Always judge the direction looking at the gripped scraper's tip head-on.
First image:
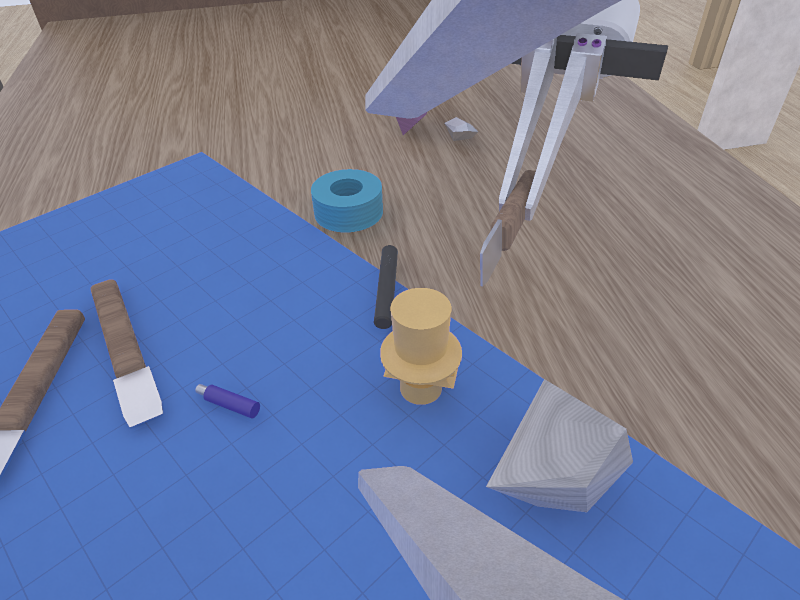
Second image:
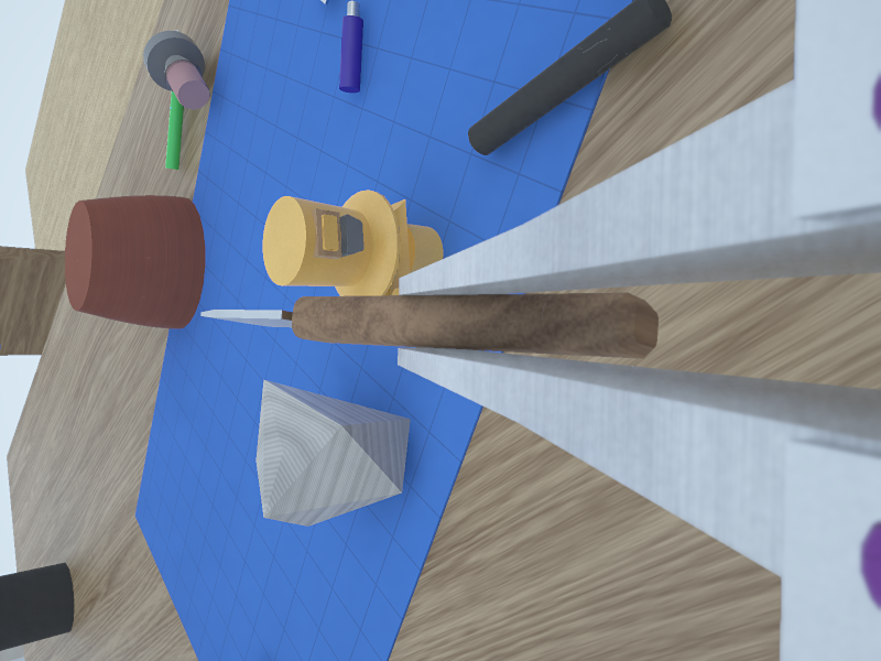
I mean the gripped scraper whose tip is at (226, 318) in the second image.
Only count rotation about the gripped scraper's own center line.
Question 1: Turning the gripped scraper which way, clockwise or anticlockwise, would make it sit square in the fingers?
clockwise
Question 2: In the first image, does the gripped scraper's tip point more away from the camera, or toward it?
toward
